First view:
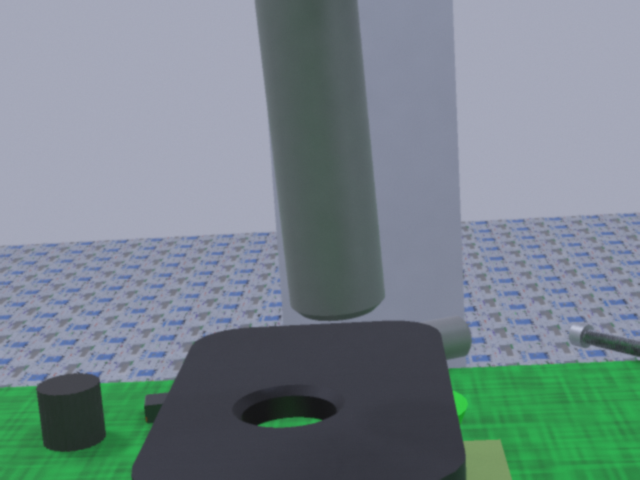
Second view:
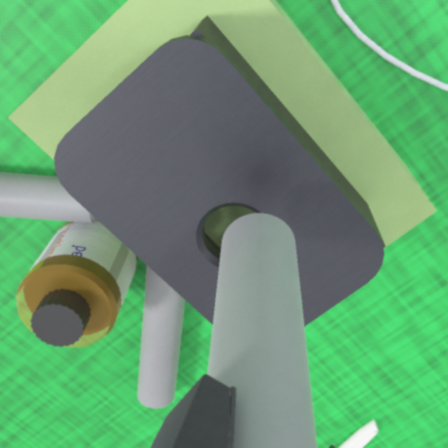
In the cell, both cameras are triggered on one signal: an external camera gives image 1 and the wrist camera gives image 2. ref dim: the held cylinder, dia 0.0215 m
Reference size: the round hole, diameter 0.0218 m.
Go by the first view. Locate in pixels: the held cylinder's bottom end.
(338, 307)

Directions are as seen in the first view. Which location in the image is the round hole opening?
(288, 404)

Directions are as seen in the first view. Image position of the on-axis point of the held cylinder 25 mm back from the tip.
(327, 199)

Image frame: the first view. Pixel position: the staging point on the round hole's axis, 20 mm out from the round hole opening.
(282, 321)

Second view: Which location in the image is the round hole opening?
(234, 237)

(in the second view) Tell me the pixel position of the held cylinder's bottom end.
(258, 241)

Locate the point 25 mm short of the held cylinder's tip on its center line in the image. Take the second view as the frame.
(258, 292)

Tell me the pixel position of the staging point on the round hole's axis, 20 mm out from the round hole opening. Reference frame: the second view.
(231, 267)

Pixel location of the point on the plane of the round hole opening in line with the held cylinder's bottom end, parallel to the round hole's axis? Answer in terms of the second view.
(258, 210)

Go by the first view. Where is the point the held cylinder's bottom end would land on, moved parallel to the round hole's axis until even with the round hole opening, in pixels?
(344, 398)

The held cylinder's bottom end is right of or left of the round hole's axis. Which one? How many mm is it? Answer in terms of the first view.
13 mm right

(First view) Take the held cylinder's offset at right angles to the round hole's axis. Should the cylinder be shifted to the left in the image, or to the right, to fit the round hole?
It should be shifted to the left.

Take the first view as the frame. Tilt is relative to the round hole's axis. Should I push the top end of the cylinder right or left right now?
Right

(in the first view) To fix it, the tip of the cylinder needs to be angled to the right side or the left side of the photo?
It needs to be angled to the left side.

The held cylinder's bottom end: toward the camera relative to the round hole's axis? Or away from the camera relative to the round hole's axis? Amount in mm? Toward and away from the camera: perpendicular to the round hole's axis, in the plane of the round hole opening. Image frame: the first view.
1 mm away

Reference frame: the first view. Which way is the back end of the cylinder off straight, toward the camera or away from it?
Toward the camera, by 2°.

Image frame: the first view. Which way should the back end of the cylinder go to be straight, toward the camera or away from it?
Away from the camera, by 2°.
